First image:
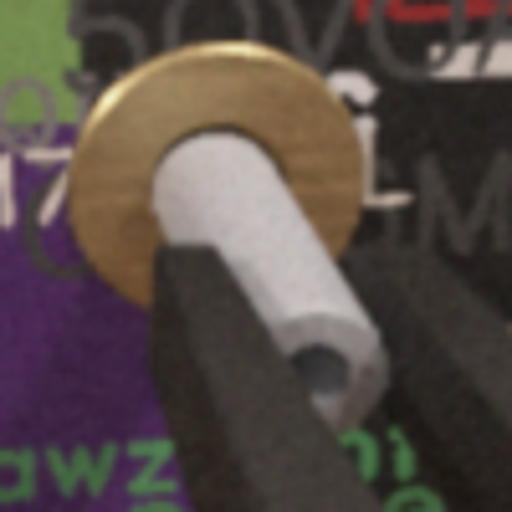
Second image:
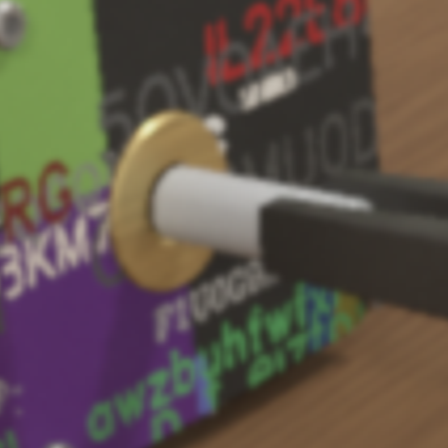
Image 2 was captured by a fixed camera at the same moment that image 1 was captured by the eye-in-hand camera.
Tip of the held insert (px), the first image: [214, 192]
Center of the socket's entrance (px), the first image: [218, 188]
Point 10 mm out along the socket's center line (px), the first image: [251, 239]
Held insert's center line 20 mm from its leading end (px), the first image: [275, 302]
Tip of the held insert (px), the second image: [178, 203]
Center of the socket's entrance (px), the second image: [173, 203]
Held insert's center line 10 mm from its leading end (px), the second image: [233, 214]
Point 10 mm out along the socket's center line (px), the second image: [230, 213]
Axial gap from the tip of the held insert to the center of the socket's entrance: 1.5 mm
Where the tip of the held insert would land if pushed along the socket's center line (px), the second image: [169, 202]
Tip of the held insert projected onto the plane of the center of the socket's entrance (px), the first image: [209, 184]
